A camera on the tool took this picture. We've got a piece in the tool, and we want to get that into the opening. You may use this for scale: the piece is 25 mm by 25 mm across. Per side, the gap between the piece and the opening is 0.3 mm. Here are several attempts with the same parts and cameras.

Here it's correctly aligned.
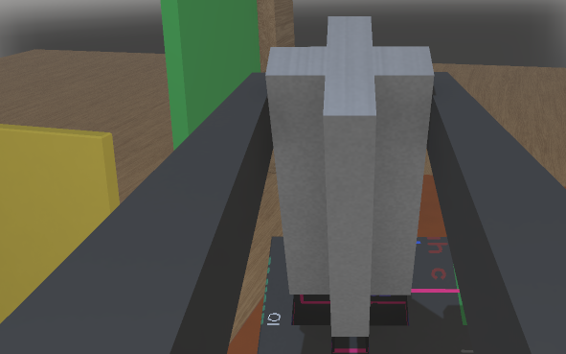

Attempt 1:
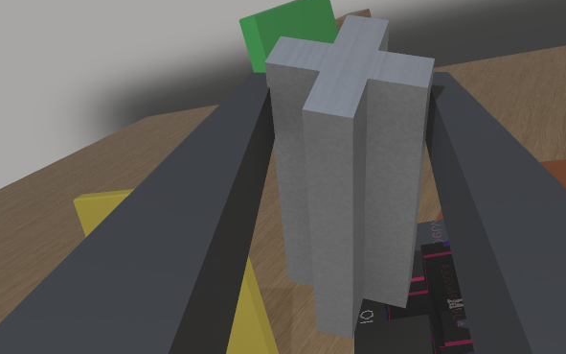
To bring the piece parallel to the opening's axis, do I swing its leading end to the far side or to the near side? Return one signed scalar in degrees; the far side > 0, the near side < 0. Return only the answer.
-5
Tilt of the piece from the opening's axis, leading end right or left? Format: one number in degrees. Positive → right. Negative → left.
-14
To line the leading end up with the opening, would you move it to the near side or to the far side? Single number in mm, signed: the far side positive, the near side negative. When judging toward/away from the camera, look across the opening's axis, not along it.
-7.8
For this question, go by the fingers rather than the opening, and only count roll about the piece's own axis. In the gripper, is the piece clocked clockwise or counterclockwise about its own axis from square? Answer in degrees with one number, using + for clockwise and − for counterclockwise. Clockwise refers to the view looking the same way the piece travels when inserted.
+14
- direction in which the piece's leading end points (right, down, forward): [0.01, 0.80, 0.60]

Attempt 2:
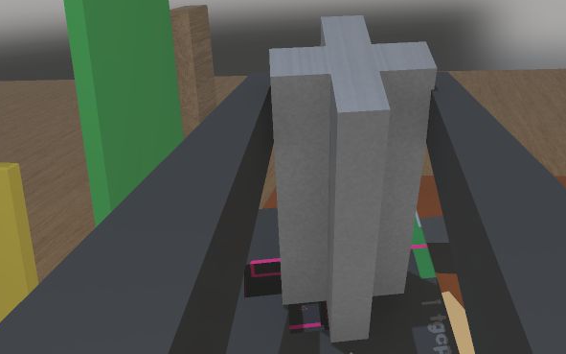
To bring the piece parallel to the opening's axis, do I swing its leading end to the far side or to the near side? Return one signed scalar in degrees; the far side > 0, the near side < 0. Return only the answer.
0
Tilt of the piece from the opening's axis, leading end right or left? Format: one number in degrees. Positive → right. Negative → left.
0
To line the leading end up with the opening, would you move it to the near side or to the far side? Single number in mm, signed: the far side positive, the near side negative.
+2.6
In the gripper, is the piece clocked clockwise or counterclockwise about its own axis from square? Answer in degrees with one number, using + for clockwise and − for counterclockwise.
-7
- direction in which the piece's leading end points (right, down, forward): [-0.03, 0.81, 0.58]

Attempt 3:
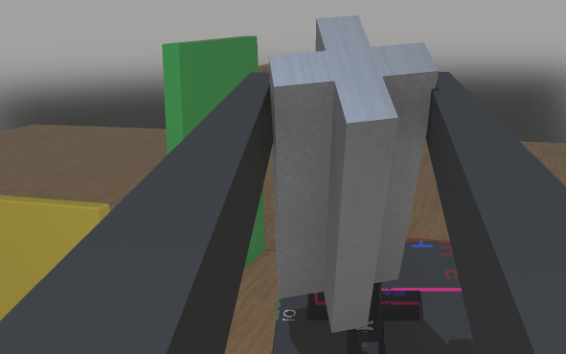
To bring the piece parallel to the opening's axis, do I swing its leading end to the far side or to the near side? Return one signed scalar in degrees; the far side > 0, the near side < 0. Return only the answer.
-9
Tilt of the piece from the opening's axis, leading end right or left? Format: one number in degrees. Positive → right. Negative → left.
-3
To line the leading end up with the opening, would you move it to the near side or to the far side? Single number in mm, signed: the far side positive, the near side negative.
+0.9
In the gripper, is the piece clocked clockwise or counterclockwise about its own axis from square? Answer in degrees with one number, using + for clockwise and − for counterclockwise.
-12
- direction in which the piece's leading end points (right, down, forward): [-0.05, 0.78, 0.63]

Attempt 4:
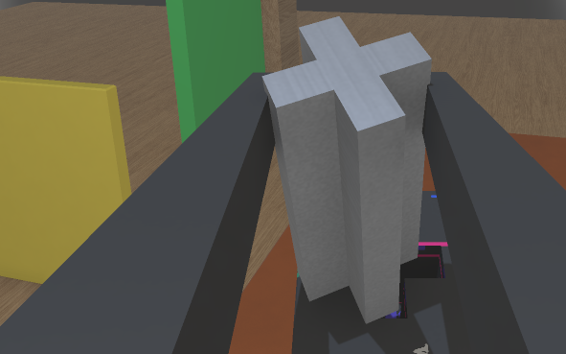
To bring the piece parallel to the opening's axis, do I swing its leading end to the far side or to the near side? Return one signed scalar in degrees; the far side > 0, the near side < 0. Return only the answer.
0
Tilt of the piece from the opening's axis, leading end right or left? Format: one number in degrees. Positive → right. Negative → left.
+2
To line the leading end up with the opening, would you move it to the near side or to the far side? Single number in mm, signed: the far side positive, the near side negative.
+2.9
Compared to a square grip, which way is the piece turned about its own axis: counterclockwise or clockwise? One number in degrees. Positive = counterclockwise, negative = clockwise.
+22
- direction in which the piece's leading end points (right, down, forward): [0.04, 0.75, 0.66]

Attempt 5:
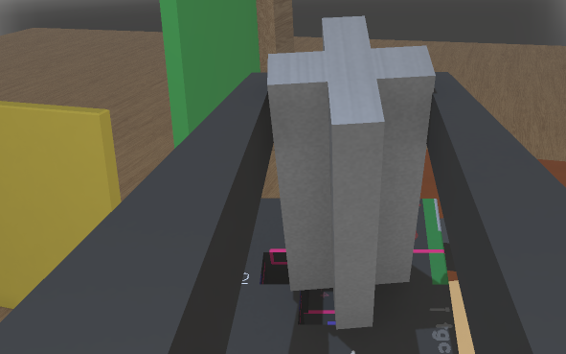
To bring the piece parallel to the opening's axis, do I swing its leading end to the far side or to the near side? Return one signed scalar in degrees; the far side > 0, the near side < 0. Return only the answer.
-1
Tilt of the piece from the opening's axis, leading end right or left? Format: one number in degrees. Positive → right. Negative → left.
0
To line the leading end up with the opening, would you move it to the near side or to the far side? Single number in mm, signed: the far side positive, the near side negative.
+2.7
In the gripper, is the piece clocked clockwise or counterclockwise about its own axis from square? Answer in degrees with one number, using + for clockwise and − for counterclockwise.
-5
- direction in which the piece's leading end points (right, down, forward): [0.00, 0.77, 0.64]
